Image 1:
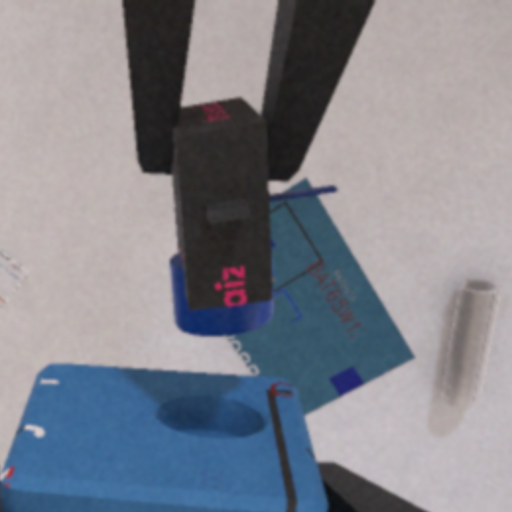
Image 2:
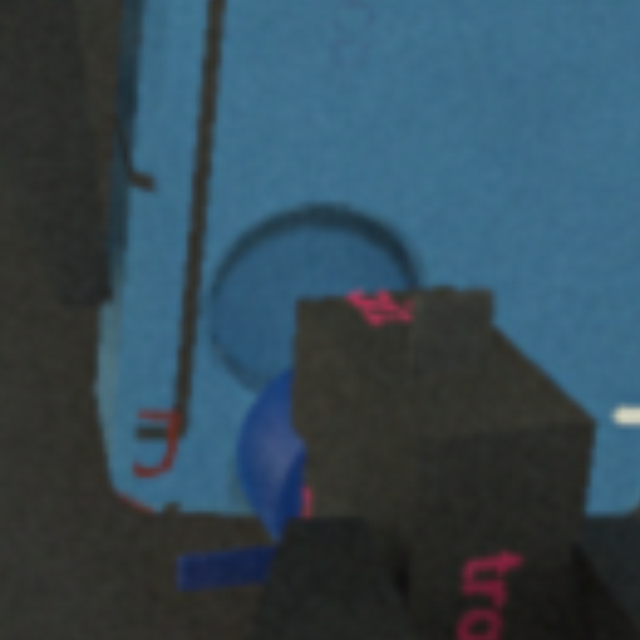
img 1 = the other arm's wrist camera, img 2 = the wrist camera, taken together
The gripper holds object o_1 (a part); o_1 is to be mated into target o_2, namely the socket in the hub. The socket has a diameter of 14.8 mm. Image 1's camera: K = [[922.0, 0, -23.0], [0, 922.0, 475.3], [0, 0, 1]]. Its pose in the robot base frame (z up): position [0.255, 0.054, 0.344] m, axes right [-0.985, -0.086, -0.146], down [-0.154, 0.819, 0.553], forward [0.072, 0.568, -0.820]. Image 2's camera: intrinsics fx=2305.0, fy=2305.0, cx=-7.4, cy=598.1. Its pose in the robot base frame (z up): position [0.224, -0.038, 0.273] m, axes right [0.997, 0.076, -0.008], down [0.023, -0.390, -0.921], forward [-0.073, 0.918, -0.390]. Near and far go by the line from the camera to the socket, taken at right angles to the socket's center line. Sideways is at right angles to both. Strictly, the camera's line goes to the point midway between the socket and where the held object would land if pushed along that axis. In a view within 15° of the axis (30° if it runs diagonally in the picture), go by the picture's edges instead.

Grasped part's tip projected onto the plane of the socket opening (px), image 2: [302, 370]
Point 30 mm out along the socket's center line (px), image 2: [397, 500]
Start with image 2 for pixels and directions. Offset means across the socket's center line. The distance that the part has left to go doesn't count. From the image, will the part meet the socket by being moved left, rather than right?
No
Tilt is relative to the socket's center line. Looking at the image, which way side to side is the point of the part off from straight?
Left
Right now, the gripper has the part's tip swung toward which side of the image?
Left
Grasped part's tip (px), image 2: [329, 440]
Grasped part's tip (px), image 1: [223, 320]
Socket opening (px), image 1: [210, 412]
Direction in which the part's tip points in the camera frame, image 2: [-0.20, -0.47, 0.86]
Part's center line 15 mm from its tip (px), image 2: [412, 543]
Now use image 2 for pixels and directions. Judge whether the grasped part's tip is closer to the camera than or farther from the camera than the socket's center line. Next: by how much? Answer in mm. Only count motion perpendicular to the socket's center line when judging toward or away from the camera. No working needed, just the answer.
3.6 mm farther
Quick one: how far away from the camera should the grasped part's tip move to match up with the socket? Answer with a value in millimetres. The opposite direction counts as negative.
-3.6
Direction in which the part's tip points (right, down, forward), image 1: [0.18, 0.88, 0.44]
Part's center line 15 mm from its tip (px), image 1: [217, 210]
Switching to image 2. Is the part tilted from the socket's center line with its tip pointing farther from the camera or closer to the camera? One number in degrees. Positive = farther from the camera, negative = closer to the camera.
-4.6
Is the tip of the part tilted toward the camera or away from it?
toward
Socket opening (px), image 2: [316, 313]
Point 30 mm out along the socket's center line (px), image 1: [238, 192]
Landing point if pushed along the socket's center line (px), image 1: [213, 400]
